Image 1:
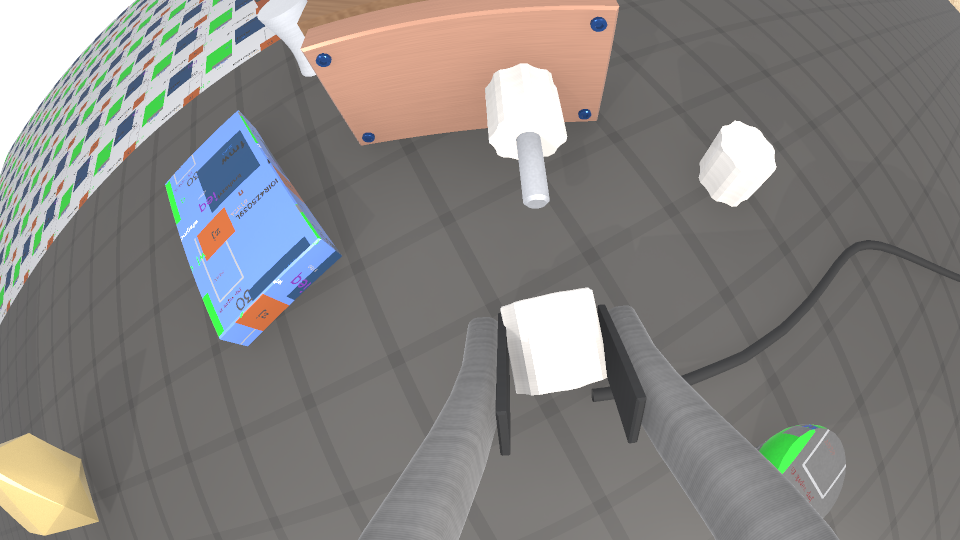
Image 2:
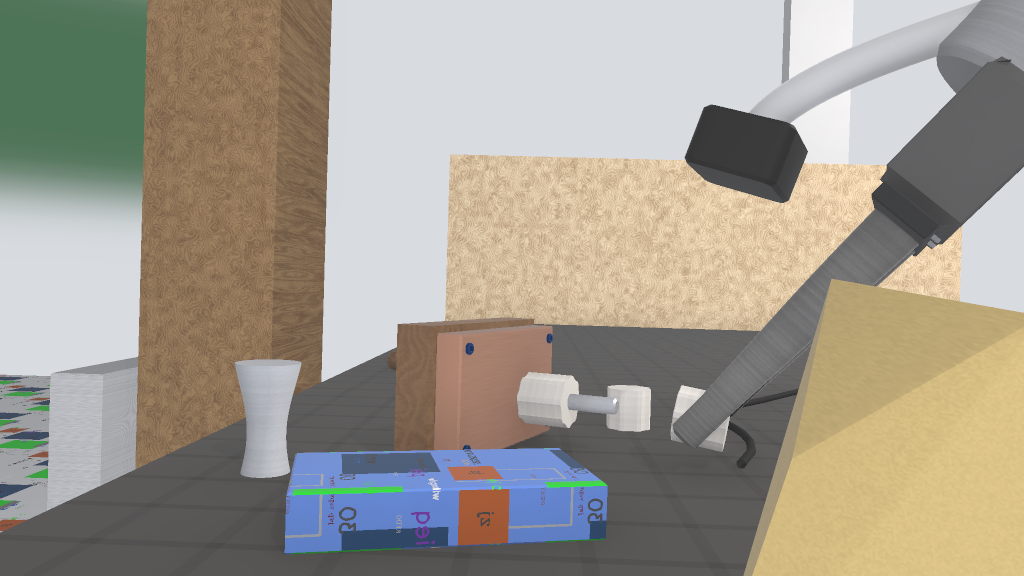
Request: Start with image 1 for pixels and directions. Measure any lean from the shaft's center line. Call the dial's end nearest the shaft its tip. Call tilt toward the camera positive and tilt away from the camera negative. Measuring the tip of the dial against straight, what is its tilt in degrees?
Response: +9°
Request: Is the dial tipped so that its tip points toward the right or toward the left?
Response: Its tip points toward the left.
